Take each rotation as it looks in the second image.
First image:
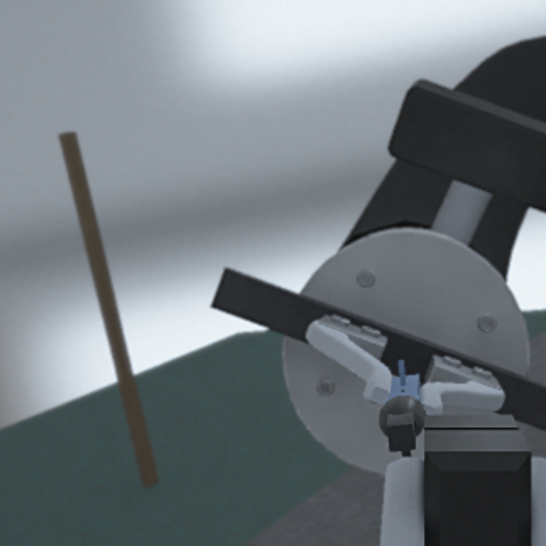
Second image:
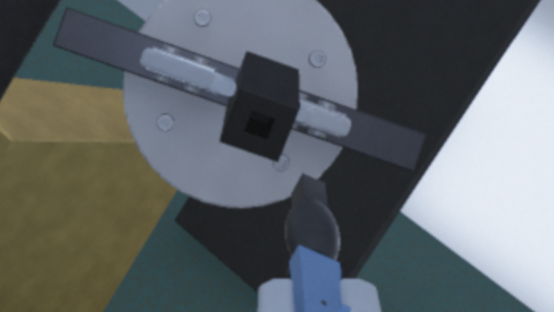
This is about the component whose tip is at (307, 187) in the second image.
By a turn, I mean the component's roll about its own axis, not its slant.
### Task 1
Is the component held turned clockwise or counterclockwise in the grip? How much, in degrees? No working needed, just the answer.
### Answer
Clockwise, 26°

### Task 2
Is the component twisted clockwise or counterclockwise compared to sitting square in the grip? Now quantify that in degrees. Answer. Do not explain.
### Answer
Clockwise, 26°
